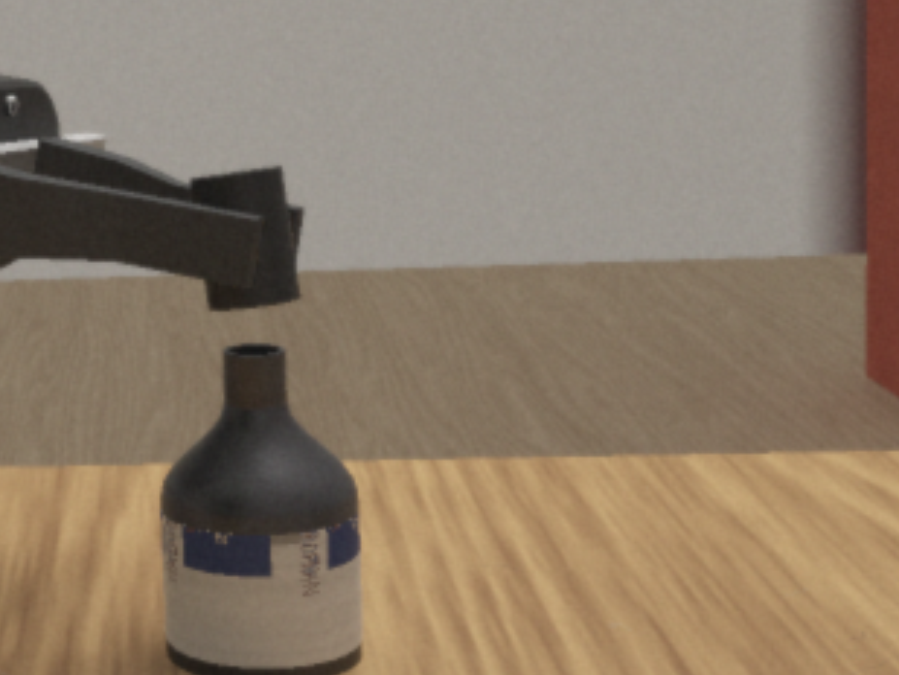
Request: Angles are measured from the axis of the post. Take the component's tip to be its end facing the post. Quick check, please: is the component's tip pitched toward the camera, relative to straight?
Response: Yes
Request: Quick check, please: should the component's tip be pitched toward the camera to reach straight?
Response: No
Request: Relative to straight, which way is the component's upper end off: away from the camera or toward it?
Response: Its upper end is off away from the camera.
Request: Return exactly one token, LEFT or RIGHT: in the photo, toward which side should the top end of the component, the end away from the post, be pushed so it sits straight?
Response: RIGHT
